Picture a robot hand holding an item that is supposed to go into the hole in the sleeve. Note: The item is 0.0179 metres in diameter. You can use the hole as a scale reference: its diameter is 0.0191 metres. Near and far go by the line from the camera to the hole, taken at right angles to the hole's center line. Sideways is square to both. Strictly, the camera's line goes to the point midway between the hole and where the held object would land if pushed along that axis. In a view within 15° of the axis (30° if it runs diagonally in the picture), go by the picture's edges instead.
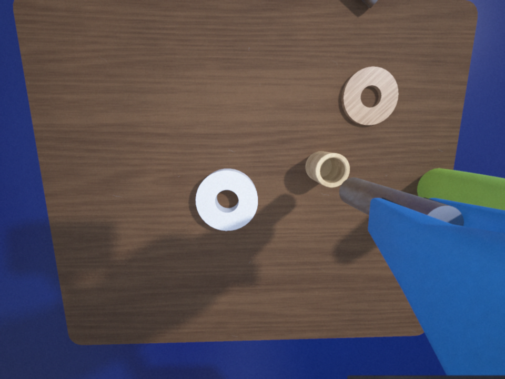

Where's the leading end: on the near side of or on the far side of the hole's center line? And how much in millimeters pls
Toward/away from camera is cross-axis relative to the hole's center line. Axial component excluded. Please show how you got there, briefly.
Leading end at [352, 190], hole at [332, 170]
Gap along the axis ≈ 25.6 mm
Pushed straight in, it lands at [337, 184]
Its miss has a component of 10.0 px to the far side
Scale that way ≈ 1.28 px/mm
Offset = 10.0 / 1.28 = 7.8 mm
So: 7.8 mm to the far side

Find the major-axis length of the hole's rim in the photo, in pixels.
26

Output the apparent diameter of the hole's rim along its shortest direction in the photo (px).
24

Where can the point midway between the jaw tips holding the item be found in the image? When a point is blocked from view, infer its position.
[401, 214]

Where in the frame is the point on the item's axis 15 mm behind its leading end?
[364, 196]

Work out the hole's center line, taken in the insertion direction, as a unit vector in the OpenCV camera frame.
[-0.03, -0.20, 0.98]

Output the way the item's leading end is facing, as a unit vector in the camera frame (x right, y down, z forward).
[-0.10, -0.20, 0.97]

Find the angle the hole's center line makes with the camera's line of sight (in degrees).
21

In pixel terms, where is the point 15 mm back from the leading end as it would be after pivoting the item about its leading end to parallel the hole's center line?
[363, 196]

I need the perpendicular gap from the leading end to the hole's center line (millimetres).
11.1
